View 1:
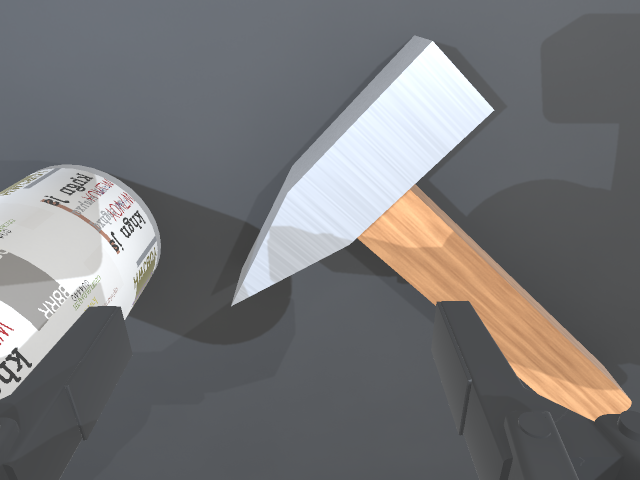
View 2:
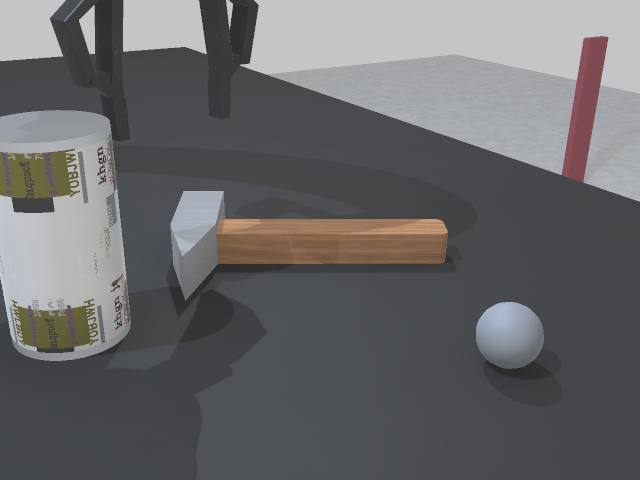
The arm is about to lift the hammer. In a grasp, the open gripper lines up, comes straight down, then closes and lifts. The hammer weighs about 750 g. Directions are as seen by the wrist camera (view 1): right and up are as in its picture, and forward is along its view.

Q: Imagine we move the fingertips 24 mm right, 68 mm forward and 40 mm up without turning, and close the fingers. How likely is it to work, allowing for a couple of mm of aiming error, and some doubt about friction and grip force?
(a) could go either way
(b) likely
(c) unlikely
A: a
